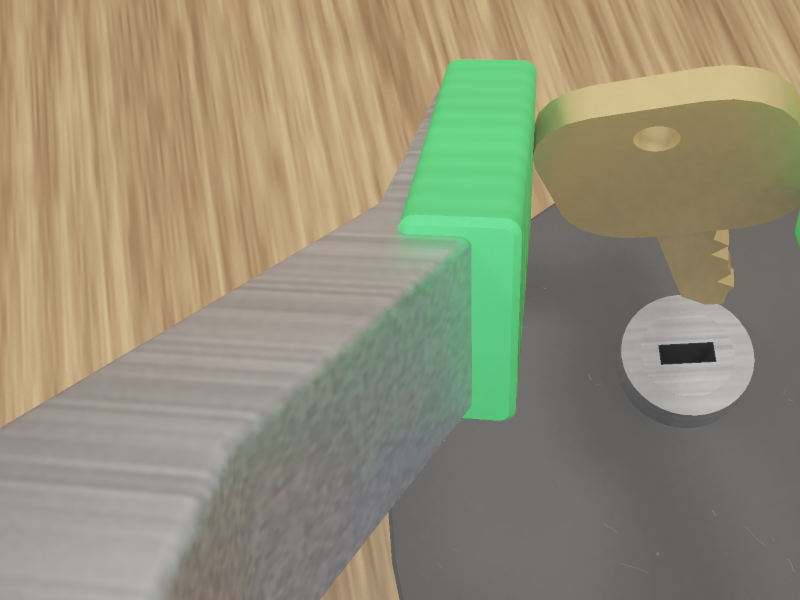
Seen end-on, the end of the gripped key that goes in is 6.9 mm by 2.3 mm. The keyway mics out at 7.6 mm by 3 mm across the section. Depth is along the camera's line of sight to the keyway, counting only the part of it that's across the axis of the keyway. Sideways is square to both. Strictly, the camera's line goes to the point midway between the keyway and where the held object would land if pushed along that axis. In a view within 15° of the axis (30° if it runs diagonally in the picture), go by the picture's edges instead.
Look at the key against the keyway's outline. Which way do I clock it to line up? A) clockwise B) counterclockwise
B
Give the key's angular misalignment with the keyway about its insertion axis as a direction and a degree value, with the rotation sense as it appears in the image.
clockwise 7 deg
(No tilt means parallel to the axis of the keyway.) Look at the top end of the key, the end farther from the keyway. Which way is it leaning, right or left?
Left
